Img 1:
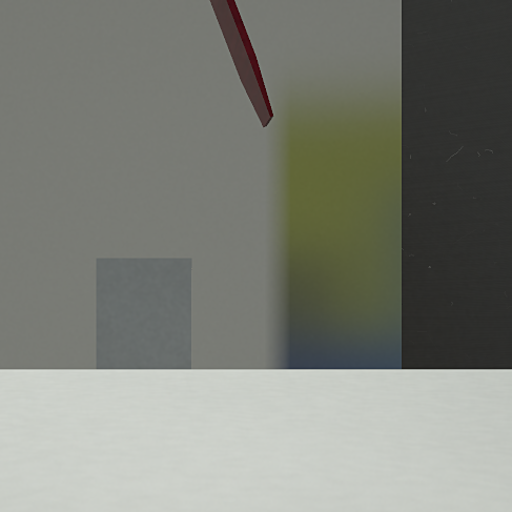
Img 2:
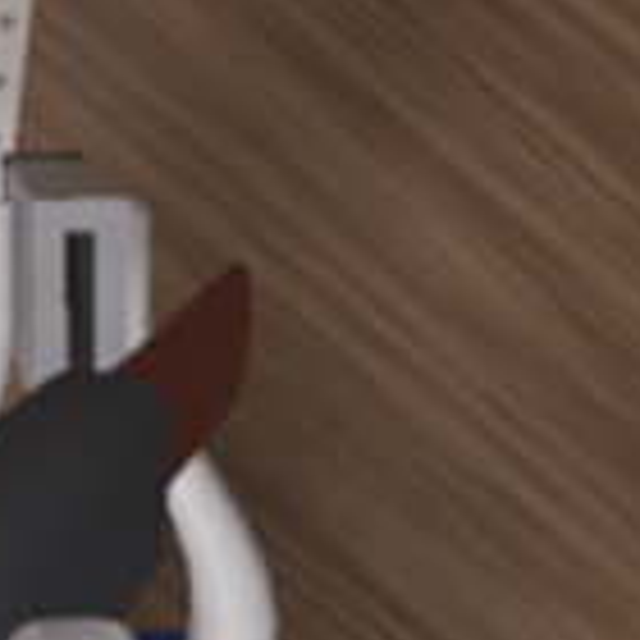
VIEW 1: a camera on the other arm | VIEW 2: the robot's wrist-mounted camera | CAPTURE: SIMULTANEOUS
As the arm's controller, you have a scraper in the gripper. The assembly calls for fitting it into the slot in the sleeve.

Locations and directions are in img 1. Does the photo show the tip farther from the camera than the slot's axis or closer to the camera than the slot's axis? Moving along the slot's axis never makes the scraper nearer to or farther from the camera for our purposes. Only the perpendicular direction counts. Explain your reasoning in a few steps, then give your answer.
Img 1: tip at (268, 121), slot at (143, 258)
Img 2: tip at (248, 319), slot at (80, 304)
Let g be the gap along the axis, d the offset away from img 1's camera, and s the offset to the right in img 1
s ≈ 17.7 mm
In img 1 it looks 19.6 mm out along the axis: 1.0 g = 19.6
In img 2 it looks 11.8 mm out along the axis: 0.23 g - 0.81 d + 0.54 s = 11.8
Solving: g = 19.6 mm, d = 2.8 mm
Answer: farther

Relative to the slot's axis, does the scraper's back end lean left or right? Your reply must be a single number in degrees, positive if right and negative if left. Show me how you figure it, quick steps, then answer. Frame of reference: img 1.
Tip at (268, 121)
10 mm back along its center line: (243, 56)
If it were straight, that would be at (268, 51)
The difference has a component of 25.5 px left
At about 7.02 px/mm, that's 25.5 / 7.02 = 3.6 mm
Its back end leans asin(3.6 / 10) = 21° that way, so its tip points right
Answer: -21
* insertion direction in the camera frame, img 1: [0.00, 1.00, 0.04]
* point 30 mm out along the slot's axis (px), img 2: (111, 355)
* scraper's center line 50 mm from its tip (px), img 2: (159, 413)
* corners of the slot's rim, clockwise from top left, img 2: (64, 231), (96, 231), (96, 376), (65, 377)
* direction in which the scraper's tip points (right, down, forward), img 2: [0.36, -0.16, 0.92]
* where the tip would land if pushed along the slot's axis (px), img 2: (217, 288)
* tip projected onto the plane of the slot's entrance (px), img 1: (267, 258)

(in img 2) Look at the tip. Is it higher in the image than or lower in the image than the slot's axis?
higher

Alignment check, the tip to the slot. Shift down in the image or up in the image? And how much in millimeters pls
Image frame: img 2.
down, 2.1 mm
